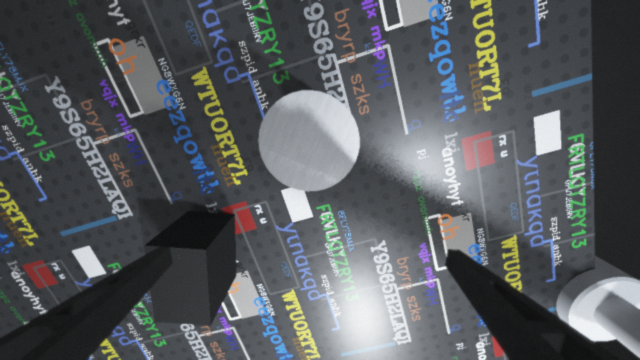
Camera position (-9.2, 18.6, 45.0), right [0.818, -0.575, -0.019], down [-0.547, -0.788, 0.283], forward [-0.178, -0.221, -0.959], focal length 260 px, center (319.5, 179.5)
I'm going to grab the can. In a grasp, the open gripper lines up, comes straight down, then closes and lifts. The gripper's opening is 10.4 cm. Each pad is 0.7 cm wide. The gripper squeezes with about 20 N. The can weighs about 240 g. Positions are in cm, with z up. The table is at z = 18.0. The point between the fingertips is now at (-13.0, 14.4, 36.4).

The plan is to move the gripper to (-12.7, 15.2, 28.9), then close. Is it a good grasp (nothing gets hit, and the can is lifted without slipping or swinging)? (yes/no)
no
